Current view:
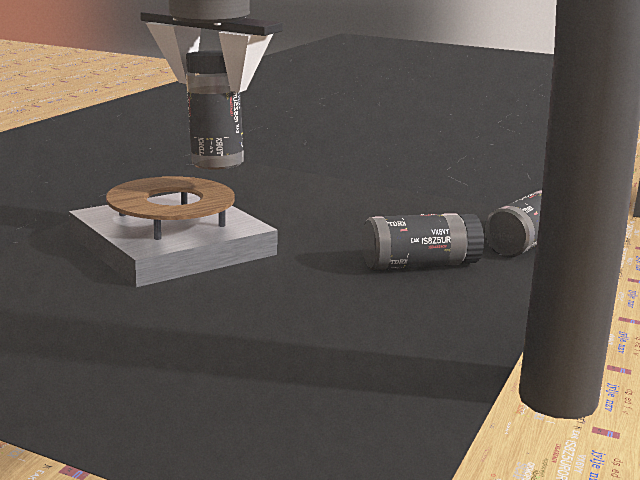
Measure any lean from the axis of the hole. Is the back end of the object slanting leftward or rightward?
It slants leftward.

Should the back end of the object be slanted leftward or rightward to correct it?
It should be slanted rightward.

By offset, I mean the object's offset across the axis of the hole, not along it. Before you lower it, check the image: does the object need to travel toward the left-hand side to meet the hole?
Yes

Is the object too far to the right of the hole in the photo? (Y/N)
Y

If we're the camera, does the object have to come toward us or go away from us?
toward us

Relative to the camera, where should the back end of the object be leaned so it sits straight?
Toward the camera

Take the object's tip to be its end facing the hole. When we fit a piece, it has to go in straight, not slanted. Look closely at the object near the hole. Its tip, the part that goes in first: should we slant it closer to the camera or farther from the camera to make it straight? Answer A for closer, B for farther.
B
